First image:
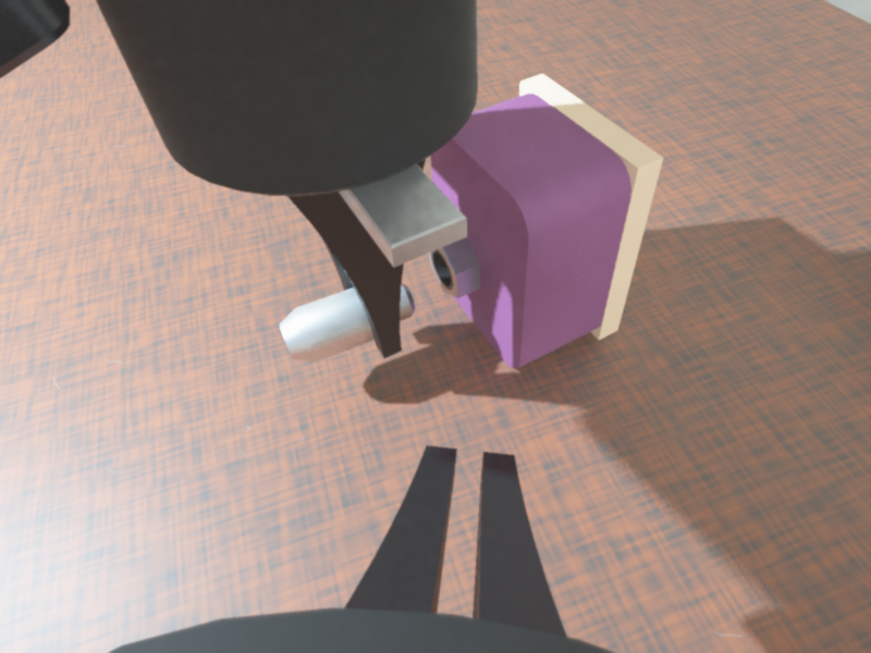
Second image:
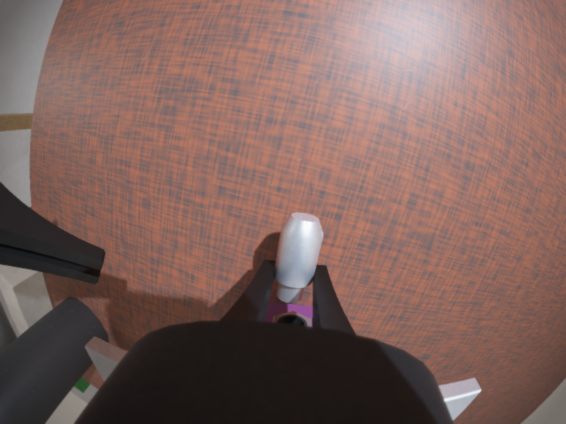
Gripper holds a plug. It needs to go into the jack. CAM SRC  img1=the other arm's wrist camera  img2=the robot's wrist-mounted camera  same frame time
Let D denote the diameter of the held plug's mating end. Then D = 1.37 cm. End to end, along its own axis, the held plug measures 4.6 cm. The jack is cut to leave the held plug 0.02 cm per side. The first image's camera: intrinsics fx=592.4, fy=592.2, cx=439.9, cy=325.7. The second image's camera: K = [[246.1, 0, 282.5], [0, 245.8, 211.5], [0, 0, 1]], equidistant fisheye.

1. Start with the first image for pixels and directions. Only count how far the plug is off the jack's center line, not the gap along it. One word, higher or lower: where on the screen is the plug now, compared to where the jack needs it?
lower

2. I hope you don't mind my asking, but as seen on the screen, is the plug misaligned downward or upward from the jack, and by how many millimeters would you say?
Downward, 4.8 mm

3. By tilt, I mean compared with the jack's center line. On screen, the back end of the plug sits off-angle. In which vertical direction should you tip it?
Down

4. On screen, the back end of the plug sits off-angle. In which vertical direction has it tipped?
Up

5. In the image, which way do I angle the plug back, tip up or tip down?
Tip up

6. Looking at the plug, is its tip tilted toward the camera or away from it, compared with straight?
toward
